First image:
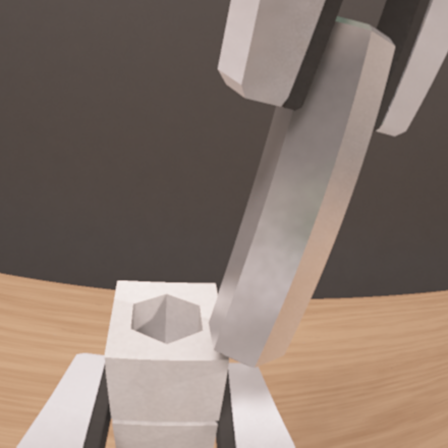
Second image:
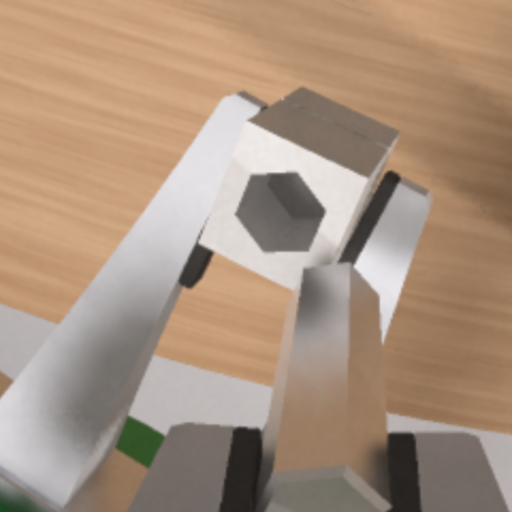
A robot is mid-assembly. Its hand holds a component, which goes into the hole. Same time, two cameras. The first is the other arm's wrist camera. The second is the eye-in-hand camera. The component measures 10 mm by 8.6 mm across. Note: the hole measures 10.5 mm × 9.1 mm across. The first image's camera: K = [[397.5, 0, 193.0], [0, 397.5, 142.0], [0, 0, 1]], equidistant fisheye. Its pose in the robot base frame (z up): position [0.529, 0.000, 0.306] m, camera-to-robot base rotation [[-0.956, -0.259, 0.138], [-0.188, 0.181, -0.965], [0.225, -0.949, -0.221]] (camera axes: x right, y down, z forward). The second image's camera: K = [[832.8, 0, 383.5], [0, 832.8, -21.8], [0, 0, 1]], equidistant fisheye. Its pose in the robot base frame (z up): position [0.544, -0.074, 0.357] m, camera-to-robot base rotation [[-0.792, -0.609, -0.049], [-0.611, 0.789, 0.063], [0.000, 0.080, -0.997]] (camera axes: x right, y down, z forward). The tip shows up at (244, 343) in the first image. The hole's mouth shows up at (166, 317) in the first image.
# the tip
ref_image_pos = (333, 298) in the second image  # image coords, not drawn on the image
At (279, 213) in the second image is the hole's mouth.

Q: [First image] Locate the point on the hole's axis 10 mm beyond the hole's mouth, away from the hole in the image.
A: (168, 253)

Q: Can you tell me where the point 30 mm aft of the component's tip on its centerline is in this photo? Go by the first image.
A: (330, 93)

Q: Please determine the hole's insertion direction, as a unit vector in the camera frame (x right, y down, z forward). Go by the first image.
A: [-0.06, 0.96, 0.26]

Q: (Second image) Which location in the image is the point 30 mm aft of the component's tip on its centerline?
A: (323, 463)

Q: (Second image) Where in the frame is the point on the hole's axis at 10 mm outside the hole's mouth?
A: (250, 243)

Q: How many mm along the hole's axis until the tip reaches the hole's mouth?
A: 1.0 mm

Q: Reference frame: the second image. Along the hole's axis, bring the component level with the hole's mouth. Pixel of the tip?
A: (335, 295)

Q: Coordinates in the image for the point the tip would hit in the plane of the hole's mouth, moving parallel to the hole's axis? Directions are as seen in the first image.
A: (243, 348)

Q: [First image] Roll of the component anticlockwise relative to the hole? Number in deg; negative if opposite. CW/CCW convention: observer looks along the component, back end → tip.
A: 1

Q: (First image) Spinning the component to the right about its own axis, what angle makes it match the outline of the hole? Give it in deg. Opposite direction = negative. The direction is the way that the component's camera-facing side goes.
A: -1

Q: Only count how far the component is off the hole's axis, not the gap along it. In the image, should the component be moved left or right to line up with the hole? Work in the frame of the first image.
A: Left

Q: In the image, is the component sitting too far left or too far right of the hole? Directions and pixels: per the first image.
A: Right

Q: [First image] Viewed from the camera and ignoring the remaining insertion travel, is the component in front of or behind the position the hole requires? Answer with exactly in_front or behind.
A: in_front

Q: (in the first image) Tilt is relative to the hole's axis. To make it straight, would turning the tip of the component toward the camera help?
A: No

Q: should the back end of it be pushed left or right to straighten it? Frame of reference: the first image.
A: left
